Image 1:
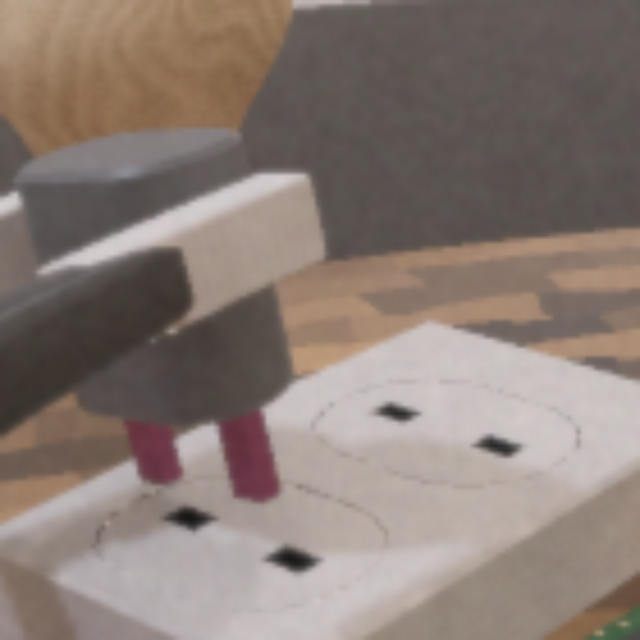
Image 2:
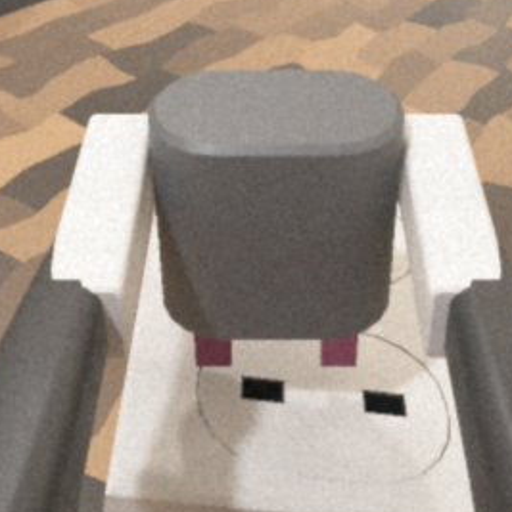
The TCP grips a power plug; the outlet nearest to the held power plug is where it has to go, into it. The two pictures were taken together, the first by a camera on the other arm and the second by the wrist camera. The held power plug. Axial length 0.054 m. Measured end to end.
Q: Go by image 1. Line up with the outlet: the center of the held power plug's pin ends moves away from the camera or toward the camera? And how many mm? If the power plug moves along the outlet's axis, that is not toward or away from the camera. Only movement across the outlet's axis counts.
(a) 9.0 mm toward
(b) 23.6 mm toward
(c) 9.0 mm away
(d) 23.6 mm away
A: a
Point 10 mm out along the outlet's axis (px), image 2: [334, 355]

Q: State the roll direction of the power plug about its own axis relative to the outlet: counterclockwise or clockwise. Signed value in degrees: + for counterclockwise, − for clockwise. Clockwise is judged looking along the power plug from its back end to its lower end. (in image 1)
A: 0
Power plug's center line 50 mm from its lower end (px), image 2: [276, 127]
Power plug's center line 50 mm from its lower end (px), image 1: [130, 176]
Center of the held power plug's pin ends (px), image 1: [209, 488]

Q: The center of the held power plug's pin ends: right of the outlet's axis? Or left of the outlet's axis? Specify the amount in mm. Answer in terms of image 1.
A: Left, 3.9 mm
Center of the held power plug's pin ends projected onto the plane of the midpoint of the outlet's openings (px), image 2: [272, 377]
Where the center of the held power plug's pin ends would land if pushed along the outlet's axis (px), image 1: [211, 513]
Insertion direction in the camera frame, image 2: [-0.16, 0.86, 0.49]
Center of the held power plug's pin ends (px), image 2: [276, 360]

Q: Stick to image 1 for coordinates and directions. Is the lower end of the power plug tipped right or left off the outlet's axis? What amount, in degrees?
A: Right, 8 degrees

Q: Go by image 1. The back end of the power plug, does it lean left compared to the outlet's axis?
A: Yes

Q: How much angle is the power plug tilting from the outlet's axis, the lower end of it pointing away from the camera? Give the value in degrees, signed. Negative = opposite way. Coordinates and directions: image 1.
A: -5

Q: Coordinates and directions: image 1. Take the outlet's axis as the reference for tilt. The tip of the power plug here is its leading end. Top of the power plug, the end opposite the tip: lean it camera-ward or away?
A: Camera-ward
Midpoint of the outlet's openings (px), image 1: [240, 538]
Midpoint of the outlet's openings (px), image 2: [324, 396]
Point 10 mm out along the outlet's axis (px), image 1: [234, 478]
